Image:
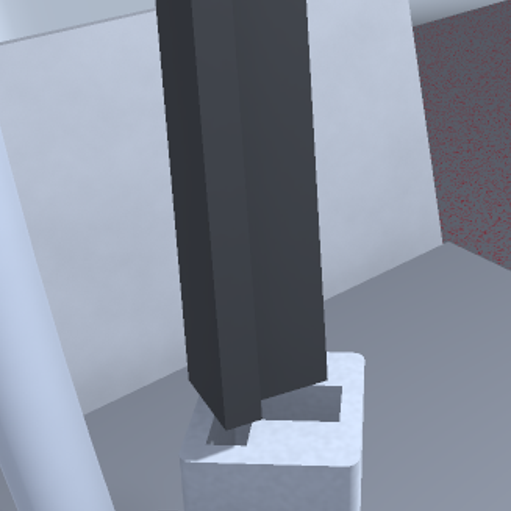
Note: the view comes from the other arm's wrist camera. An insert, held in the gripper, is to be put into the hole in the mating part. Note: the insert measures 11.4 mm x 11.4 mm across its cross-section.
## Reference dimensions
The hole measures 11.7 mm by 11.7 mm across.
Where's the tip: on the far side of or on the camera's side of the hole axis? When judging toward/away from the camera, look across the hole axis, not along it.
far side
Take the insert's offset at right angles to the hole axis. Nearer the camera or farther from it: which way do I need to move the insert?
Nearer the camera.
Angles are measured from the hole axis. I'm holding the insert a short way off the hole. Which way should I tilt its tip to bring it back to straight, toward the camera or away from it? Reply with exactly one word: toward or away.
away
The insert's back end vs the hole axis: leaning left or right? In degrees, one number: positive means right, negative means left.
-2
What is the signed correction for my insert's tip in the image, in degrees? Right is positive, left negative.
-2°
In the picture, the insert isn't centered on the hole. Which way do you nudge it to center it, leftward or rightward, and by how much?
Rightward, 1.5 mm
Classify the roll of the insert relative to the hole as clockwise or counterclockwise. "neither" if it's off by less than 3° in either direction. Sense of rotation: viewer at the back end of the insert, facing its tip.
counterclockwise
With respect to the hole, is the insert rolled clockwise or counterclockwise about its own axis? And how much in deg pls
31° counterclockwise
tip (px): (263,386)
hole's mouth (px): (280,401)
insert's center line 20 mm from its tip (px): (249,184)
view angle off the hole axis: 50°
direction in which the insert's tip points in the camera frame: [0.04, 0.99, 0.16]
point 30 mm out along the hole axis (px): (273,106)
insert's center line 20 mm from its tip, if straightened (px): (257,199)
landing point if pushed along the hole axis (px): (264,397)
